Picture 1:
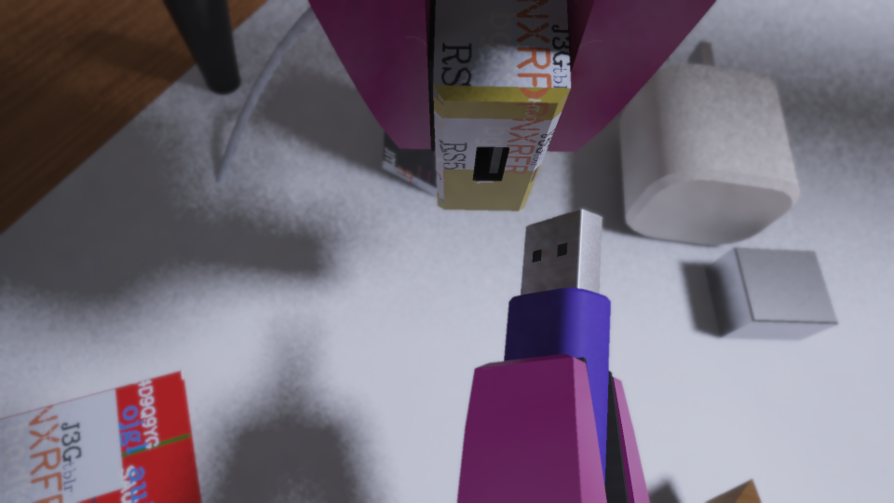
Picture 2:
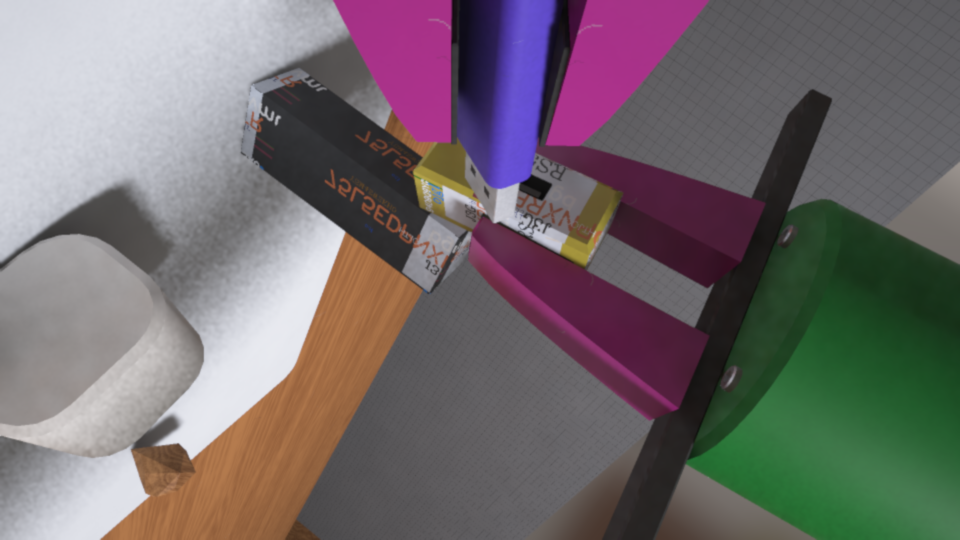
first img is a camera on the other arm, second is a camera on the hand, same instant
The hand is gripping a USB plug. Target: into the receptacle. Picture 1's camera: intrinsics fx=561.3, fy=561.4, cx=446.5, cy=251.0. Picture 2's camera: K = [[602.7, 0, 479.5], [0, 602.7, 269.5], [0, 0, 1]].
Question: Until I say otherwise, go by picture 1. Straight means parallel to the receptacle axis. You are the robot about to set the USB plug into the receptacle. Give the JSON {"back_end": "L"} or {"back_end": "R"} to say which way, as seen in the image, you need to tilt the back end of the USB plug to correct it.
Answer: {"back_end": "R"}
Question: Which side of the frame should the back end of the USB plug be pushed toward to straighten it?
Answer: Right
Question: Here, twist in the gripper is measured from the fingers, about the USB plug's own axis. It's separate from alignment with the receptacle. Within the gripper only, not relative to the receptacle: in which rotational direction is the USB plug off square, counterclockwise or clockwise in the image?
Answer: Counterclockwise
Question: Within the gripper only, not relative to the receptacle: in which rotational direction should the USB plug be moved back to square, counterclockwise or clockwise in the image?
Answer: Clockwise
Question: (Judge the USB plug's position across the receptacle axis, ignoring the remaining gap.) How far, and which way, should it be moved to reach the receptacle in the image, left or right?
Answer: 10.8 mm left
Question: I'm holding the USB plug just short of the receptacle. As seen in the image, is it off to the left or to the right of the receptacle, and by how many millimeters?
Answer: To the right, 10.8 mm
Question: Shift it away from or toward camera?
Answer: Toward
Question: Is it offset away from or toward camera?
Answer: Away
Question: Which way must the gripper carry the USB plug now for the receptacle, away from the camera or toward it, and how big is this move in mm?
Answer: Toward the camera, 3.1 mm.
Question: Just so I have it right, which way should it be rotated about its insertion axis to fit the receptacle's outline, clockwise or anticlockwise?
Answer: Anticlockwise
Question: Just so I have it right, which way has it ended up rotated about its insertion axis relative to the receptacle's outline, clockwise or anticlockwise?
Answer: Clockwise
